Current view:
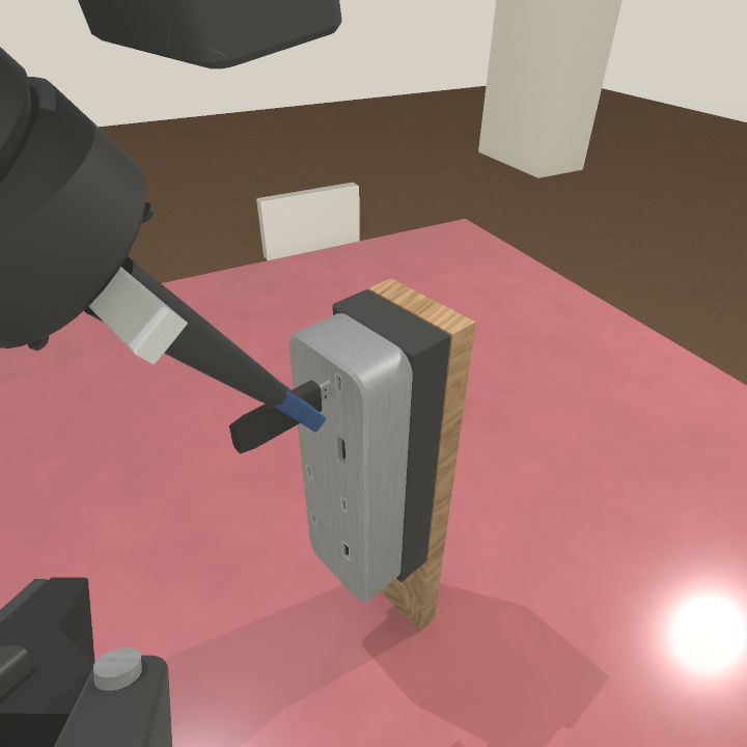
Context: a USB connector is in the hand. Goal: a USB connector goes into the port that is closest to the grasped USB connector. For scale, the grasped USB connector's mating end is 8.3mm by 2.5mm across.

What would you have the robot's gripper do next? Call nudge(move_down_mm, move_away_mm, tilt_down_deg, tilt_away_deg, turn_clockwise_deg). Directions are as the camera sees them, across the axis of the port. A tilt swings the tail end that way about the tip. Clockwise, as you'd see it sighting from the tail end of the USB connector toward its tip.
nudge(0.0, -0.1, 0, 0, 0)
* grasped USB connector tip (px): [330, 388]
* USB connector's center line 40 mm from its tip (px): [246, 433]
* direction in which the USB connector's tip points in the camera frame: [0.74, -0.41, 0.54]
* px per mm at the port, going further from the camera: 1.1
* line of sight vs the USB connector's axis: 62°
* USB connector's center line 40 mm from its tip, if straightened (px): [246, 433]
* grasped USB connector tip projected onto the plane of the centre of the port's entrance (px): [338, 383]
